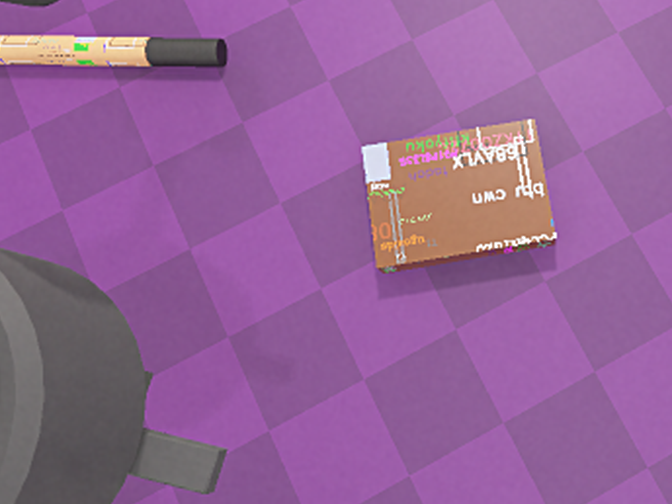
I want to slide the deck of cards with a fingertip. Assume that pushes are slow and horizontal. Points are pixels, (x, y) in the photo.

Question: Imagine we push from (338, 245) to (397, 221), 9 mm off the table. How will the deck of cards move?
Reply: It slides along with almost no turn.
